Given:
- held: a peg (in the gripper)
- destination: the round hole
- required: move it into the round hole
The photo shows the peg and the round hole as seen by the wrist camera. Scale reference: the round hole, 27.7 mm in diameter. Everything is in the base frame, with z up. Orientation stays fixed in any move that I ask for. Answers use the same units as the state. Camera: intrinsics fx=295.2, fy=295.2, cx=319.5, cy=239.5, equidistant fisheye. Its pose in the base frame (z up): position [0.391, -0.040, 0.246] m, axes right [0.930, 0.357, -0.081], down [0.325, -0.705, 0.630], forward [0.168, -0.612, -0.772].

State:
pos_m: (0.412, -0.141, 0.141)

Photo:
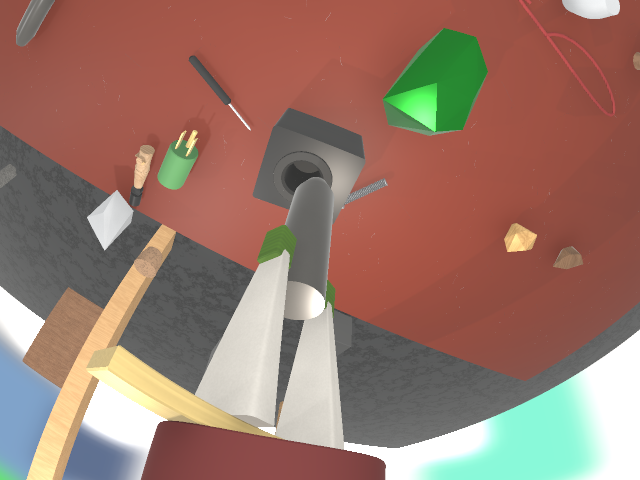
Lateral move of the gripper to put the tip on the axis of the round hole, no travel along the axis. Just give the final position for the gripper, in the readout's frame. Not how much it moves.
(0.401, -0.143, 0.141)

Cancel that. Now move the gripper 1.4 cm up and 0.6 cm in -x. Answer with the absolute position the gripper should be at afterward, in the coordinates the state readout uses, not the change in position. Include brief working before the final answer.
Now at (0.412, -0.141, 0.141)
Move by (-0.006, 0.000, 0.014)
x: 0.412 - 0.006 = 0.406
y: -0.141 + 0.000 = -0.141
z: 0.141 + 0.014 = 0.155
=> (0.406, -0.141, 0.155)
